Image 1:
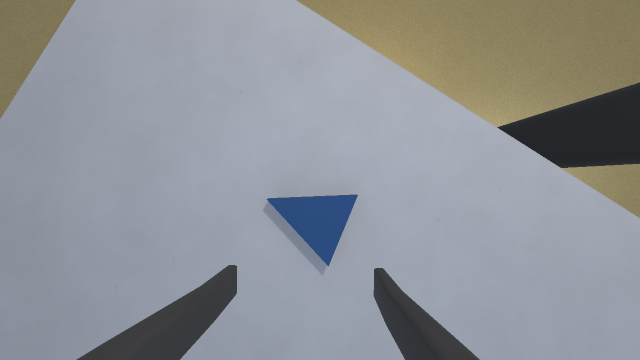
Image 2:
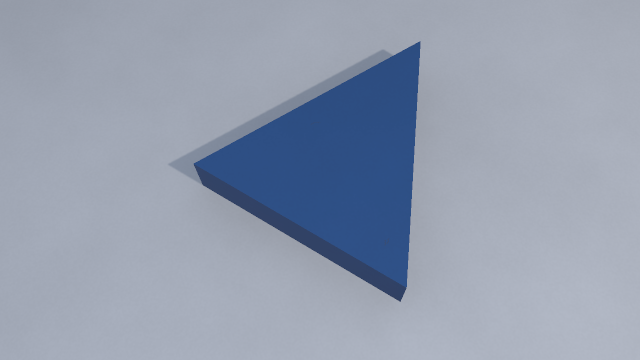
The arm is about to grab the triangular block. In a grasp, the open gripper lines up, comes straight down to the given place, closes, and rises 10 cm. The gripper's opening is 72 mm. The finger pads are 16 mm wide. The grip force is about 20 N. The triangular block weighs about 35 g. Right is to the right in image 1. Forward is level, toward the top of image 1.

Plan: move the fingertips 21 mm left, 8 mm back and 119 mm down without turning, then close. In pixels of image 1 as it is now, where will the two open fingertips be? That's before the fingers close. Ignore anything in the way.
(254, 244) and (329, 245)

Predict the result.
A finger hits the triangular block on the way in.
